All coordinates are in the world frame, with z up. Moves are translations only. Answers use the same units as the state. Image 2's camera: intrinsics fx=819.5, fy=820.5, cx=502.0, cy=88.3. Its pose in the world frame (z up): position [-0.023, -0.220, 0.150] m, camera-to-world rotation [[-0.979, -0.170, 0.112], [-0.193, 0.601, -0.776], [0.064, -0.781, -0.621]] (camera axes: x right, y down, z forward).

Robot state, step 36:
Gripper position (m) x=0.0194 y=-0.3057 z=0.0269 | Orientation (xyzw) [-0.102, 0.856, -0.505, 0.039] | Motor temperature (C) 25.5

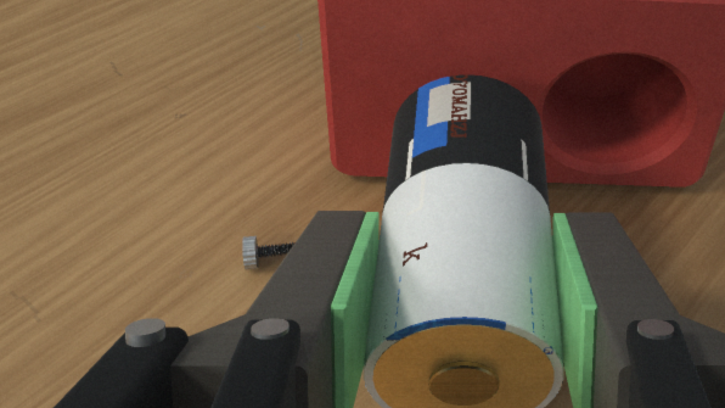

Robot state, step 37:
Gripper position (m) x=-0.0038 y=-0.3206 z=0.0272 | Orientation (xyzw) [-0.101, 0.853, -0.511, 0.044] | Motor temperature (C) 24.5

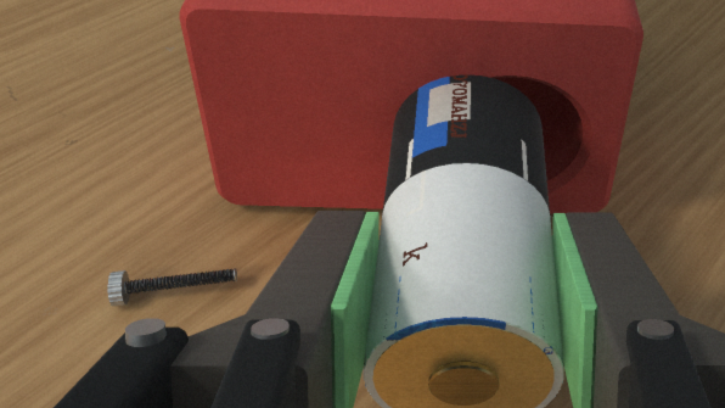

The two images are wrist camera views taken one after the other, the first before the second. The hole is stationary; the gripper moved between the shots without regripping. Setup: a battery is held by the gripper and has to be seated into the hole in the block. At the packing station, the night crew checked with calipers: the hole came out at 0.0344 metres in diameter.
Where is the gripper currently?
x=-0.0038 y=-0.3206 z=0.0272

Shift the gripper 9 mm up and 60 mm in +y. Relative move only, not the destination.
x=0.0000 y=0.0600 z=0.0090
